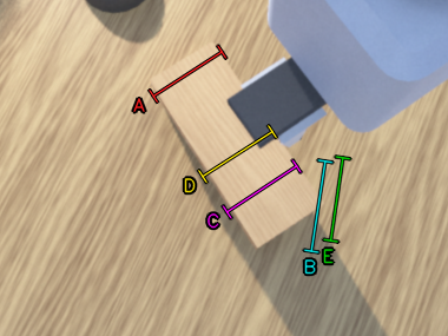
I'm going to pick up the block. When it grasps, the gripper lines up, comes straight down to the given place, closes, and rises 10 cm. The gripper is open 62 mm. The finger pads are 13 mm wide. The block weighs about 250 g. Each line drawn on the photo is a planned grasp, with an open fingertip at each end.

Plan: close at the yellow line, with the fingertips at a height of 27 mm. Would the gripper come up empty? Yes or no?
No
